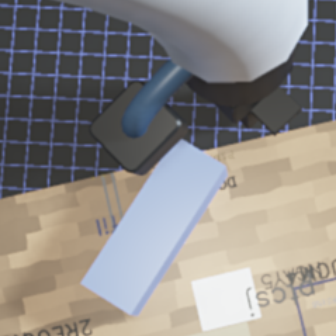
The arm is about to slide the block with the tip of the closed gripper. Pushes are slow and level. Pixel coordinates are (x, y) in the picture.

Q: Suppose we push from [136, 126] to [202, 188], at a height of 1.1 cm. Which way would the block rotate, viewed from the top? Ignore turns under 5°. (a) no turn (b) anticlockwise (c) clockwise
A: c
